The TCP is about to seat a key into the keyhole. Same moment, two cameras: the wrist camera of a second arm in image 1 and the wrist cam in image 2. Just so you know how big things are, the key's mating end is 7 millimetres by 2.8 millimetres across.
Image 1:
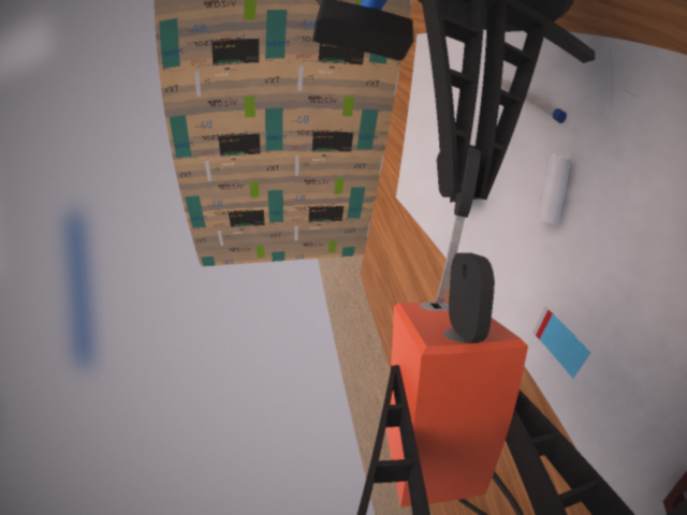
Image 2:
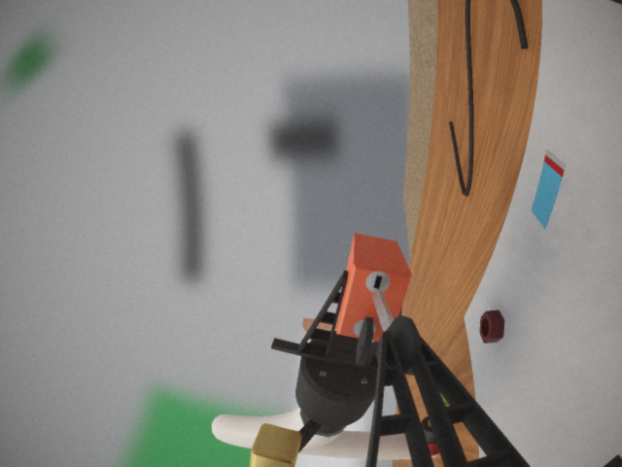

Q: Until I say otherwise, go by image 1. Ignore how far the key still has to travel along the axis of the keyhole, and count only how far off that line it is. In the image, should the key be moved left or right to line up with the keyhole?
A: Left

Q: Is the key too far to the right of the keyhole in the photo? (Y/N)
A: Y

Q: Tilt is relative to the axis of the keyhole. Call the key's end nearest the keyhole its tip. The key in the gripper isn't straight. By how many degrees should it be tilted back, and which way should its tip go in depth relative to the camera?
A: 2°, tip toward the camera

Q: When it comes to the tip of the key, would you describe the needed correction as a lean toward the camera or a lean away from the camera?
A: Toward

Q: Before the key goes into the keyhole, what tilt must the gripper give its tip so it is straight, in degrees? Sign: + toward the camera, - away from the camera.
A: +2°

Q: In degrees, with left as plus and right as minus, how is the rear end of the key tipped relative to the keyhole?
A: -11°

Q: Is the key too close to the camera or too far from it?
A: Too close
